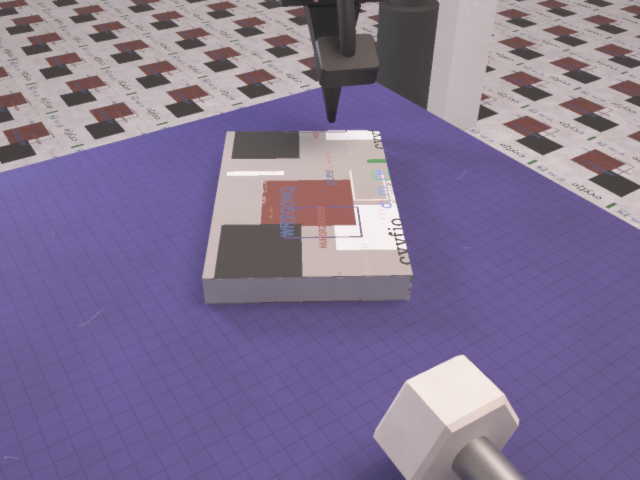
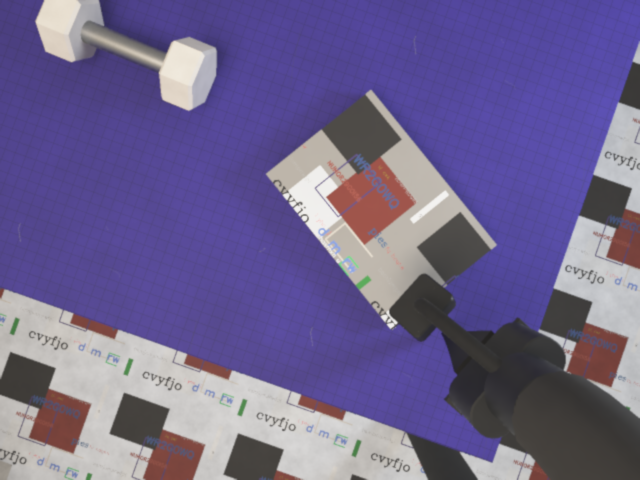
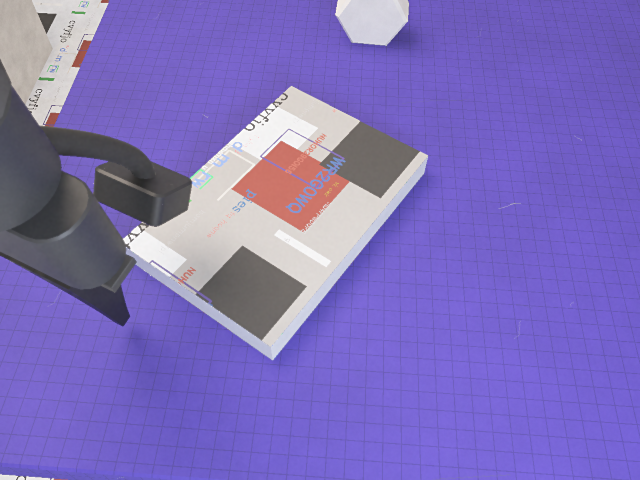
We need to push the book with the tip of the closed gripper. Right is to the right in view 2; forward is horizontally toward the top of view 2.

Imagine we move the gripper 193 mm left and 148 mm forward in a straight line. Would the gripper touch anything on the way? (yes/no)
yes
